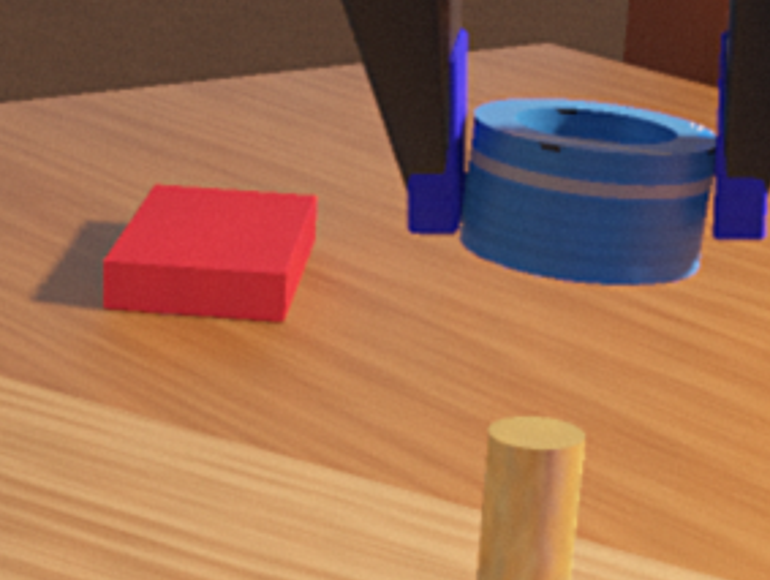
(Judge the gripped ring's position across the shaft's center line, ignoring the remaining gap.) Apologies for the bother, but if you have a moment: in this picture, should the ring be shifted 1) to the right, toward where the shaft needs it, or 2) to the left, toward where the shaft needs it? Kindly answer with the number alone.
2

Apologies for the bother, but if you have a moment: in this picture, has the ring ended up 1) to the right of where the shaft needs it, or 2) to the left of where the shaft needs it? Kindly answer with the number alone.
1

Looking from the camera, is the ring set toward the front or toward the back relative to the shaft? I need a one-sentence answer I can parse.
It is set toward the front.

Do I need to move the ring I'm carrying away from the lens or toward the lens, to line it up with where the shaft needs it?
I need to move it away from the lens.

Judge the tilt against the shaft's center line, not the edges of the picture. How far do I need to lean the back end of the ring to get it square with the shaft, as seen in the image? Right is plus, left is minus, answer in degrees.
-3°

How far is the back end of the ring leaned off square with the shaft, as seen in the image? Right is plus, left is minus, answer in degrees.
3°
